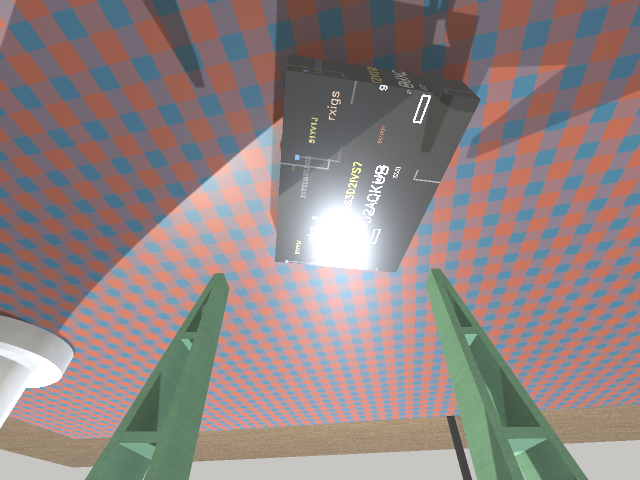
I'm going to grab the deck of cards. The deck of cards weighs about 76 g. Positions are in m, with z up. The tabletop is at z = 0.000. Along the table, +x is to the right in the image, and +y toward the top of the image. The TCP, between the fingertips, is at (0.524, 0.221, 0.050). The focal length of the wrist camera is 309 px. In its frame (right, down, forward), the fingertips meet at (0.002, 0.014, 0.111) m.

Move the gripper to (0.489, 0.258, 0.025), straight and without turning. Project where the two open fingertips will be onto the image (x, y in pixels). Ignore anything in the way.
(115, 150) and (332, 144)

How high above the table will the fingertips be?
0.025 m

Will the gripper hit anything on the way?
No.
